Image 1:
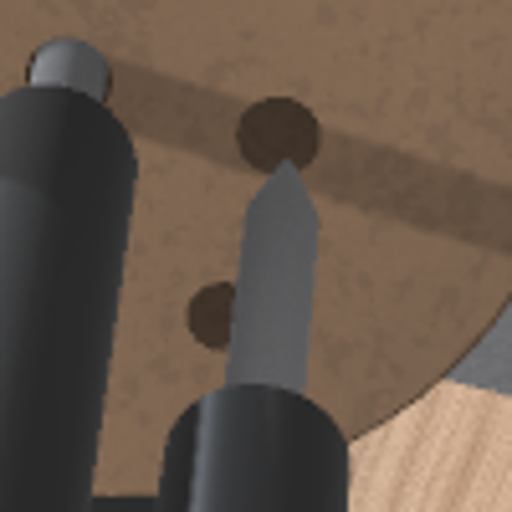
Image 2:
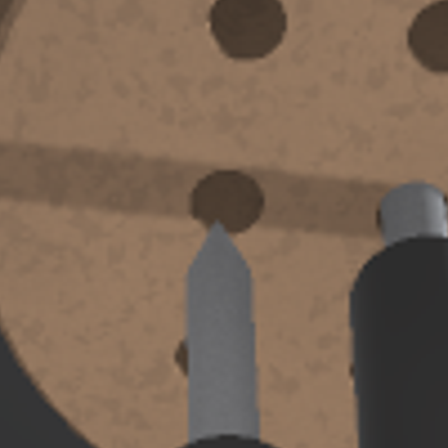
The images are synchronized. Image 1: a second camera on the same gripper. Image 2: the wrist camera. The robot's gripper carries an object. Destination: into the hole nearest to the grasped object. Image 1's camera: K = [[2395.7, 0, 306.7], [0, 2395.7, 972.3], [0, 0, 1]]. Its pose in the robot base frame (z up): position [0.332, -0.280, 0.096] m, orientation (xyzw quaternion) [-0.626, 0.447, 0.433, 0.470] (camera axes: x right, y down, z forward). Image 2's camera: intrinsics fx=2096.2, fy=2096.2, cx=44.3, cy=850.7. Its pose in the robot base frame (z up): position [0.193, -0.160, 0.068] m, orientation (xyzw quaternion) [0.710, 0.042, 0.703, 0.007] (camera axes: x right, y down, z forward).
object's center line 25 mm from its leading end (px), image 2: [222, 401]
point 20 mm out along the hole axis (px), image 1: [269, 278]
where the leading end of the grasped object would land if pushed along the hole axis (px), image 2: [217, 203]
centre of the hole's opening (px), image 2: [226, 203]
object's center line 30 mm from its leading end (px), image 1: [263, 396]
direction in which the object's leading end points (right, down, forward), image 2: [0.04, -0.73, 0.68]
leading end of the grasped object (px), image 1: [287, 164]
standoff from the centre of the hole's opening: 3.7 mm
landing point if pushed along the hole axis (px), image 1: [288, 139]
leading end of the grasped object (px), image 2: [217, 226]
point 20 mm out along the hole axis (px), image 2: [226, 339]
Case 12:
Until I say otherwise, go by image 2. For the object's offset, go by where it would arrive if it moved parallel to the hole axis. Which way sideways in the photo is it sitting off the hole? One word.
left
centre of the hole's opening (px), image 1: [278, 136]
